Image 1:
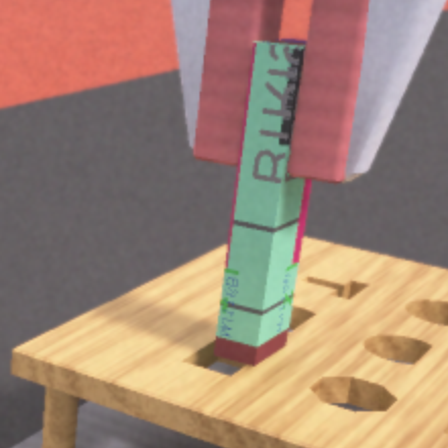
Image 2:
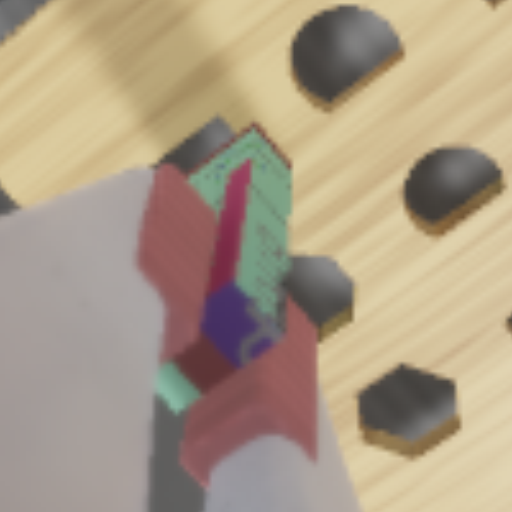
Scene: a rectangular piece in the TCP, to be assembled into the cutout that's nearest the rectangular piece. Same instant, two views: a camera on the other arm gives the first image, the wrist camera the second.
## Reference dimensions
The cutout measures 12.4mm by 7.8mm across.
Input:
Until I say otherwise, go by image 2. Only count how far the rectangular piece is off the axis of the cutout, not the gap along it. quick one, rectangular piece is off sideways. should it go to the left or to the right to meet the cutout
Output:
to the left
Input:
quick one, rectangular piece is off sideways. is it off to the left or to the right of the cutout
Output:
to the right
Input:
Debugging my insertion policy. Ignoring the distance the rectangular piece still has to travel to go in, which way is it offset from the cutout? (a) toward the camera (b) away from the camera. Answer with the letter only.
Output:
a
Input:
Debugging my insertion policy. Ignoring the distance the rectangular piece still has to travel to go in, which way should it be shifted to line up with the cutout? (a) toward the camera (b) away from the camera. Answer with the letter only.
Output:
b
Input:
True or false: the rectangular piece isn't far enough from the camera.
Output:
True
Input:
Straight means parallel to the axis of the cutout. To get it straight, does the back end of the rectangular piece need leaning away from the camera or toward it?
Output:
Away from the camera
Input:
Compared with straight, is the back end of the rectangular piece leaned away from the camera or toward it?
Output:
Toward the camera
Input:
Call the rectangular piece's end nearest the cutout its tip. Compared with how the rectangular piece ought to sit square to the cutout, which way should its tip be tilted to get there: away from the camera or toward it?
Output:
Toward it
